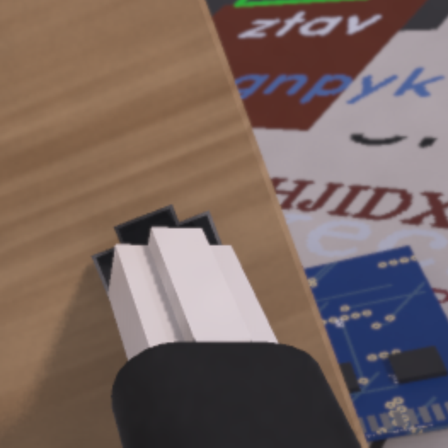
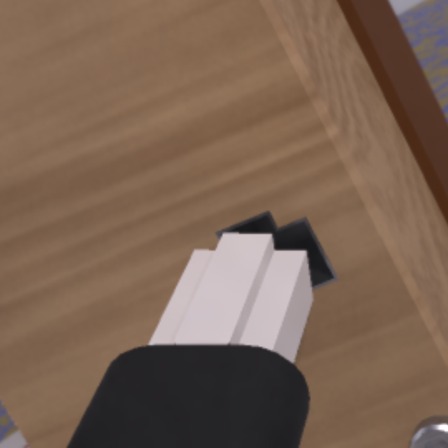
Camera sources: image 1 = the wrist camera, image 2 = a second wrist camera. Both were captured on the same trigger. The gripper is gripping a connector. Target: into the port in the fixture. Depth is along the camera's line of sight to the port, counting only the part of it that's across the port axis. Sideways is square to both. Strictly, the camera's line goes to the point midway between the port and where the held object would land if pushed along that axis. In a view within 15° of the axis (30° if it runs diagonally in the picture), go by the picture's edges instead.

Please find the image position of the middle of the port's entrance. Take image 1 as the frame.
(162, 265)
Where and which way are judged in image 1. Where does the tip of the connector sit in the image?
(167, 268)
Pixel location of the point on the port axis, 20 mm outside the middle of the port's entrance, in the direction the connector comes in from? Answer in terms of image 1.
(231, 379)
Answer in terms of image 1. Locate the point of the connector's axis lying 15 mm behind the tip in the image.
(213, 385)
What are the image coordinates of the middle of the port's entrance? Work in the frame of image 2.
(268, 270)
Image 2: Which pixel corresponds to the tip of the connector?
(255, 273)
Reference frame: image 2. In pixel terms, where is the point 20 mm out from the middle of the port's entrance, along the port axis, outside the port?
(205, 381)
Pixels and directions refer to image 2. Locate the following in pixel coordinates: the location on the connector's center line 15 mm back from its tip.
(210, 387)
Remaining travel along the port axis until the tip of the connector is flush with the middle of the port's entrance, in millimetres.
3.1 mm
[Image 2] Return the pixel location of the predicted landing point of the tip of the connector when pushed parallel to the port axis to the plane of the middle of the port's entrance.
(263, 259)
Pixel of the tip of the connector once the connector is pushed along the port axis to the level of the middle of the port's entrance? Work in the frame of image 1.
(159, 254)
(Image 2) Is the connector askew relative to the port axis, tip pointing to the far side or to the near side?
near side
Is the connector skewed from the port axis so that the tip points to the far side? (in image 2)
no
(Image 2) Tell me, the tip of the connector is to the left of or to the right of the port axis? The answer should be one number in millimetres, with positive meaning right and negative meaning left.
-1.1
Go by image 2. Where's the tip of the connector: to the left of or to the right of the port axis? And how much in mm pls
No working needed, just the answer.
1.1 mm left
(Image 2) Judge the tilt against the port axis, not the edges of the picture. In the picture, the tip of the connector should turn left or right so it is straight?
right
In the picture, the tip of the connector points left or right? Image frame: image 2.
left
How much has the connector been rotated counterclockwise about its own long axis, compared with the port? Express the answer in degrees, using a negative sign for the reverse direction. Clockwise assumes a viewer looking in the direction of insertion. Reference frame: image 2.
-23
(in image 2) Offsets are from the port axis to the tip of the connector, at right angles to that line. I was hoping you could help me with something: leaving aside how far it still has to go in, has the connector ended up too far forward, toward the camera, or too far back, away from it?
forward
